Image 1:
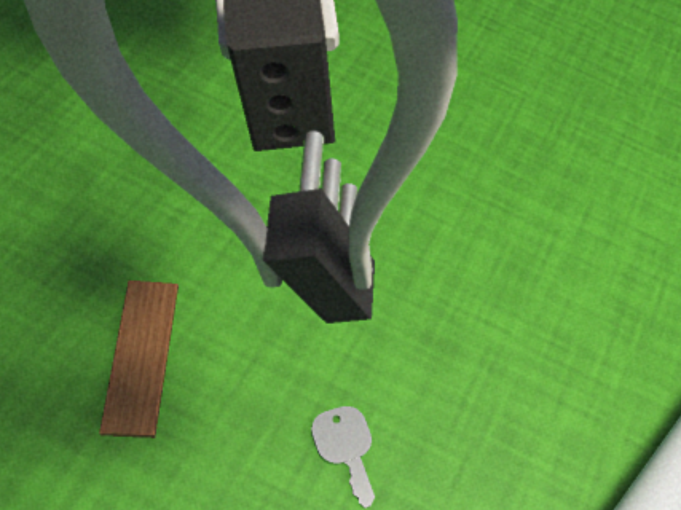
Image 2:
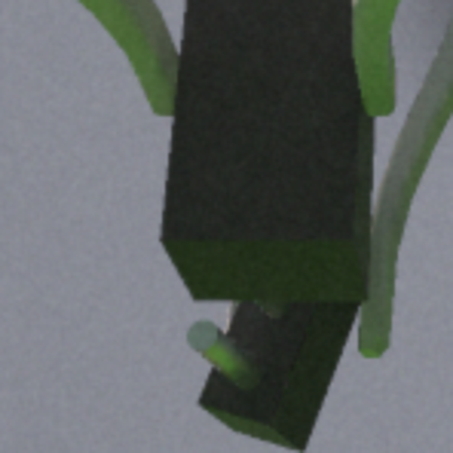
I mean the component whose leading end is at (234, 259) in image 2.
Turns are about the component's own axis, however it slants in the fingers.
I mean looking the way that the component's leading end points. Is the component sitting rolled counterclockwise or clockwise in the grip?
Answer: counterclockwise
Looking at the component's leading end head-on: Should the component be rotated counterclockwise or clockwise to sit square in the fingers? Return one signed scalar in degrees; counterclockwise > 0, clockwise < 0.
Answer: 16
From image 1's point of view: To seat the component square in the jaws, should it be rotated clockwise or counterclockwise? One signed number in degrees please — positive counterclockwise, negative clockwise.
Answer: -16
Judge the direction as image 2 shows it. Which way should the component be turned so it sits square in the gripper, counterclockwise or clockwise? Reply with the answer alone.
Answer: counterclockwise
